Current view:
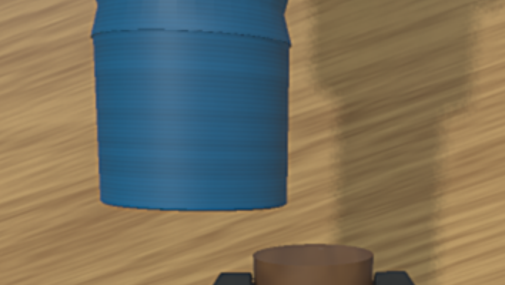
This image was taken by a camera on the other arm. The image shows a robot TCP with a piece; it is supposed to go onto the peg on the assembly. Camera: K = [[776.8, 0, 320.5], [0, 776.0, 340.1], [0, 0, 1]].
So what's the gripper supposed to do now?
Swing the piece's rear end 2 degrees to the left, pivoting on its leading end. Move the piece 14.1 mm to the right and 18.1 mm nearer to the camera. Then guide it straight on.
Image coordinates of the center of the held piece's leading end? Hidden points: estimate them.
x=195, y=203
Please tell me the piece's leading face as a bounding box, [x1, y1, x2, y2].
[100, 195, 286, 211]
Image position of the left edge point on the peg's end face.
x=252, y=255
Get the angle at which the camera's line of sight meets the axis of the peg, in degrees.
80 degrees
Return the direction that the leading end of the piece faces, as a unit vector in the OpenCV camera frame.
[-0.03, 0.97, 0.25]
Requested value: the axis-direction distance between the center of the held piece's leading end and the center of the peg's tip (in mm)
3.8 mm
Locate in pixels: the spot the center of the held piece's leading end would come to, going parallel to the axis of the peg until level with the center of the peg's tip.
x=196, y=231
